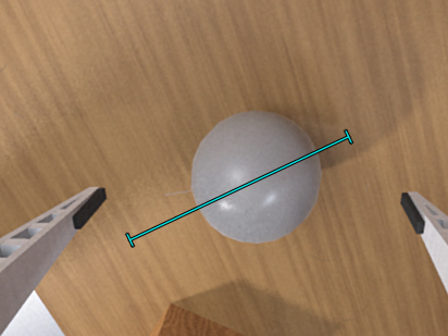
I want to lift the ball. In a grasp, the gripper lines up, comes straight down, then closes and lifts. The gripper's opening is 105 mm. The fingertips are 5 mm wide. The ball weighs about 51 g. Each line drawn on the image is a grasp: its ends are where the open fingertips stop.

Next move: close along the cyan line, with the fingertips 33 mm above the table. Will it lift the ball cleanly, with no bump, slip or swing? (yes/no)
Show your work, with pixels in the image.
Open fingertips: (129, 239) and (348, 136)
Way in: clear.
The fingers overlap it by 21 mm from their tips.
Width at the pads: 52 mm
Once gripped, the pads press on it about 10° from head-on.
Weight: about 51 g
Center of mass: (257, 174), 1 mm horizontally from the middle of where it's gripped
The pads can hold that.
Answer: yes
